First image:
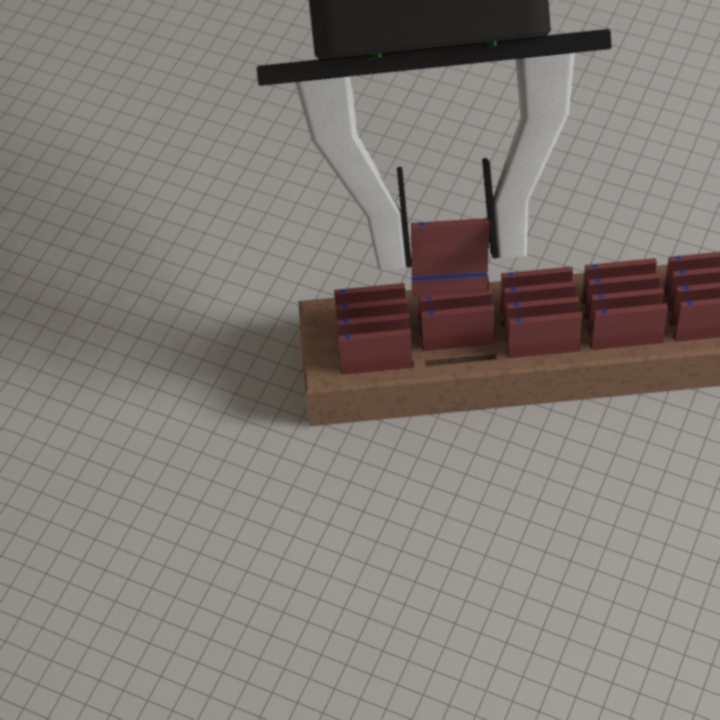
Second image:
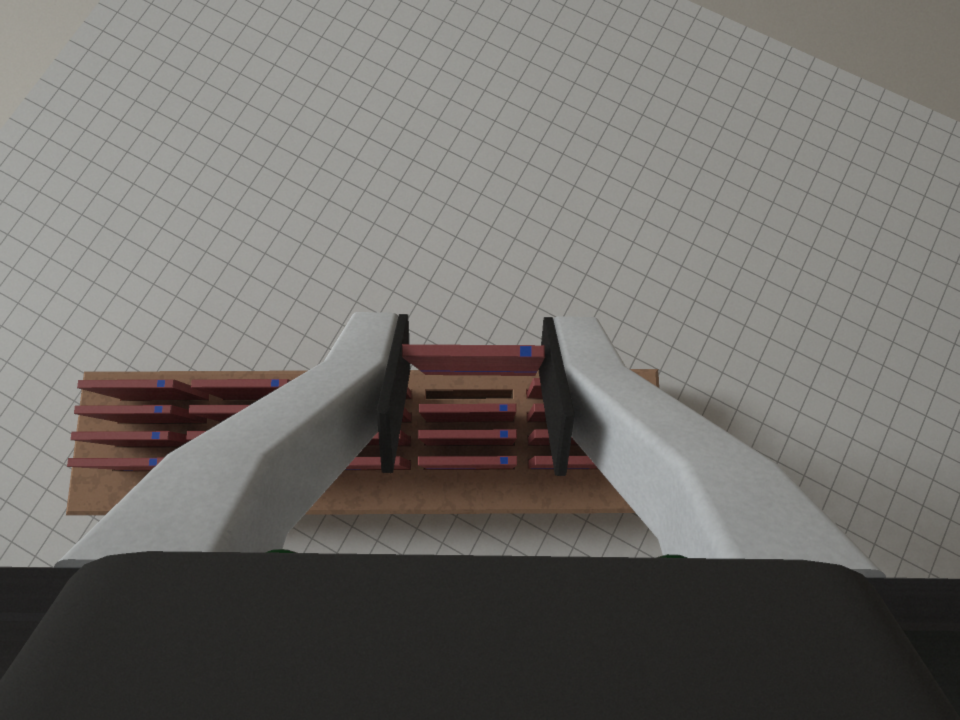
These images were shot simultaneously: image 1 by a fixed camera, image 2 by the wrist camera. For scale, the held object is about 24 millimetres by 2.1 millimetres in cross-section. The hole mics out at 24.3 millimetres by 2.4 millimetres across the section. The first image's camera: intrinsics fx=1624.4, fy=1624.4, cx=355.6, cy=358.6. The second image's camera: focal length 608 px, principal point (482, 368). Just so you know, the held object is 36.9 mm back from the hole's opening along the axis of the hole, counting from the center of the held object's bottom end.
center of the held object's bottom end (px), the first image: (449, 293)
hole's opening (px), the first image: (460, 359)
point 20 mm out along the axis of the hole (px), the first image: (459, 324)
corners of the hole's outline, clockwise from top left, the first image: (424, 360), (495, 353), (496, 358), (424, 365)
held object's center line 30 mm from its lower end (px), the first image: (450, 226)
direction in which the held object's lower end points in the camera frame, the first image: [0.03, 0.65, 0.76]
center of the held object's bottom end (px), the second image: (480, 370)
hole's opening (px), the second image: (469, 394)
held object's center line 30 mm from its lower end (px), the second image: (473, 352)
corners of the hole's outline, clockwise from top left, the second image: (425, 390), (512, 389), (513, 398), (425, 398)
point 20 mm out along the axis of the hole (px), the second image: (467, 381)
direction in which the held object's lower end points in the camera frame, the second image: [0.04, 0.11, 0.99]
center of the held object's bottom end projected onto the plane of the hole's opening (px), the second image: (480, 396)
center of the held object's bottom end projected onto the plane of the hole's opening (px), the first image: (450, 358)
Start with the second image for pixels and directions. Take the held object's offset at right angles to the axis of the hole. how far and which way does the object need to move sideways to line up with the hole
3.2 mm left
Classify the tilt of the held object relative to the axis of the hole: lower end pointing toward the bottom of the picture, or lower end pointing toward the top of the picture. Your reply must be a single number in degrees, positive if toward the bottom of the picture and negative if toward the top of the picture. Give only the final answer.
-5
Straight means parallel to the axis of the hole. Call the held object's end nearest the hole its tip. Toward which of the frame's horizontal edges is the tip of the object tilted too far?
Toward the top edge
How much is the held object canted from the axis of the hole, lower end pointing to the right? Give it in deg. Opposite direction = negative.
2
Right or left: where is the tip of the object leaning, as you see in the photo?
right
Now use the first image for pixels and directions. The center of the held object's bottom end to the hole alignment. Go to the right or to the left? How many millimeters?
right, 3.3 mm
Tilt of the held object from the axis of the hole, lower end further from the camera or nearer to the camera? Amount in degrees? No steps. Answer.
nearer, 5 degrees
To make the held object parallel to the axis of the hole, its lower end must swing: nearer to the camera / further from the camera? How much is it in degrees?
further, 5 degrees
